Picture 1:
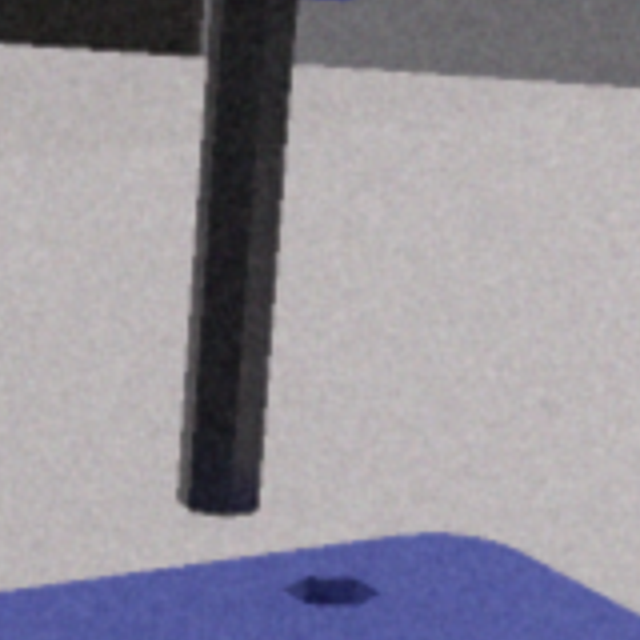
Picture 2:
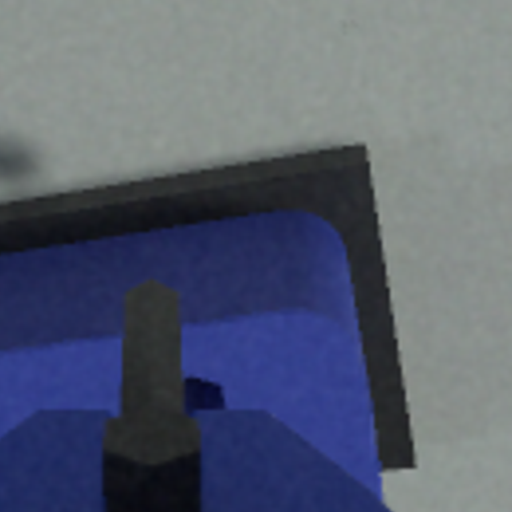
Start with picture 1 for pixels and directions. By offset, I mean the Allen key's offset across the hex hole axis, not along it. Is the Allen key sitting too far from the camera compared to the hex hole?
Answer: Yes
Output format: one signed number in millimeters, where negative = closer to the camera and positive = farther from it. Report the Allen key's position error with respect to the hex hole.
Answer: 11
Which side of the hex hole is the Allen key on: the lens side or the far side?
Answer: the far side
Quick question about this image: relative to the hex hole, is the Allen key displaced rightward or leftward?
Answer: It's displaced leftward.
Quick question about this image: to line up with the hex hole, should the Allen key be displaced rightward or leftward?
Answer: It should be displaced rightward.
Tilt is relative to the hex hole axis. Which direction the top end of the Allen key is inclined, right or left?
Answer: It is inclined to the right.
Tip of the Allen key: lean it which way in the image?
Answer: Right
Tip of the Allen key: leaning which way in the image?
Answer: Left
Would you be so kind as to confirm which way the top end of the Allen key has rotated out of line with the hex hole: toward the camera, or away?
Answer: Away
